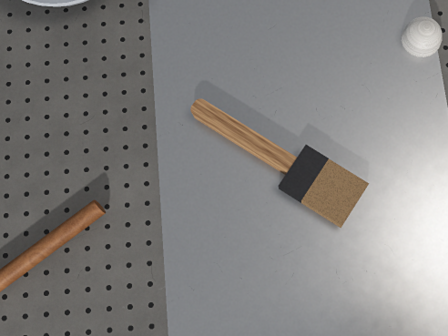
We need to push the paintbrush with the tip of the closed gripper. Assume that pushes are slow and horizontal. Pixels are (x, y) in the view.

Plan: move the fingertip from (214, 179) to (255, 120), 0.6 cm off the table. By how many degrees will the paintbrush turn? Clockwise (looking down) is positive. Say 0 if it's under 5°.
22
